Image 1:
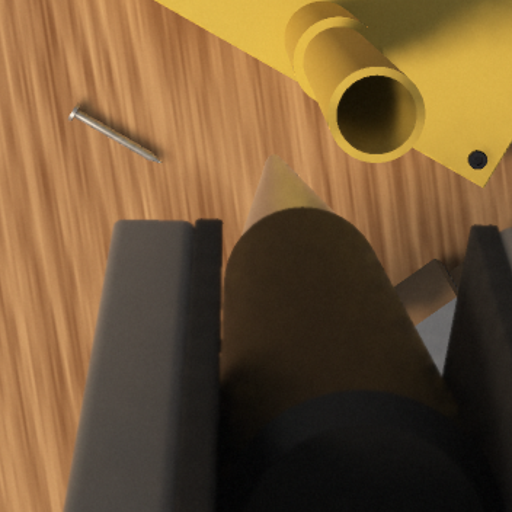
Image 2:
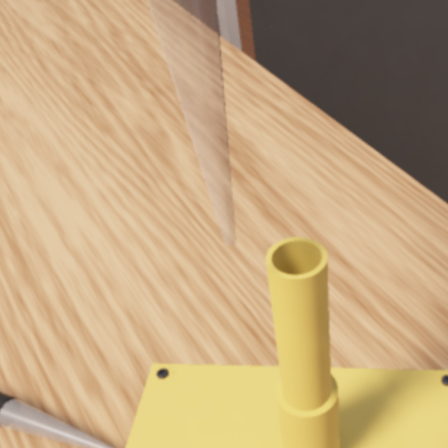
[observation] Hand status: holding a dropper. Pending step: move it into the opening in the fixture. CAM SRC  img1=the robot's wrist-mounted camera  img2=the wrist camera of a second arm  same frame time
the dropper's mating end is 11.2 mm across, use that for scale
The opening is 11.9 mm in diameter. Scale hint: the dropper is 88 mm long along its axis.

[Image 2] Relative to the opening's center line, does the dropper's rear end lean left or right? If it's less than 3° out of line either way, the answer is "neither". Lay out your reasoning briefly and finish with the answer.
Tip at [231, 242]
30 mm back along its center line: [203, 104]
If it were straight, that would be at [207, 110]
The difference has a component of 3.8 px left
At about 5.92 px/mm, that's 3.8 / 5.92 = 0.6 mm
Its rear end leans asin(0.6 / 30) = 1° that way, so its tip points right
Answer: neither
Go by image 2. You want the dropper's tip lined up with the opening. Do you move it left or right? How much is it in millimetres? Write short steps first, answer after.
Tip at [231, 242], opening at [296, 257]
Gap along the axis ≈ 14.0 mm
Pushed straight in, it lands at [239, 289]
Its miss has a component of 60.8 px left
Scale that way ≈ 4.43 px/mm
Offset = 60.8 / 4.43 = 13.7 mm
Answer: 13.7 mm right
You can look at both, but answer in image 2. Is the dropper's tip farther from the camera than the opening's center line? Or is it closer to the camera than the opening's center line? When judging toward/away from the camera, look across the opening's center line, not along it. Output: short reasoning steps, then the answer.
Image 2: tip at [231, 242], opening at [296, 257]
Image 1: tip at [274, 162], opening at [376, 115]
Let g be the gap along the axis, d the offset away from image 2's camera, and s the offset to the right in image 2
s ≈ -13.7 mm
In image 2 it looks 4.1 mm out along the axis: 0.73 g + 0.68 d + 0.04 s = 4.1
In image 1 it looks -14.8 mm across the axis (right is positive): 0.81 d + 0.59 s = -14.8
Solving: g = 14.1 mm, d = -8.3 mm
Answer: Closer
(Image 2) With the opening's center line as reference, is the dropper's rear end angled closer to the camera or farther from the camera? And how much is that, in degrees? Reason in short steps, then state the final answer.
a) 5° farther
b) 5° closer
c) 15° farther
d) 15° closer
If it were straight, the dropper would be seen about 49° from end-on
It's seen about 54° from end-on
Its rear end leans 54 - 49 = 5° farther from the camera, so its tip points closer to the camera
Answer: a
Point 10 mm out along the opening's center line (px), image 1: [387, 129]
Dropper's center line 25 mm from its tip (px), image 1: [283, 204]
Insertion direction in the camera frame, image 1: [0.00, -0.09, 1.00]
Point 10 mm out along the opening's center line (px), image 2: [294, 224]
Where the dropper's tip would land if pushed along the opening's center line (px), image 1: [270, 139]
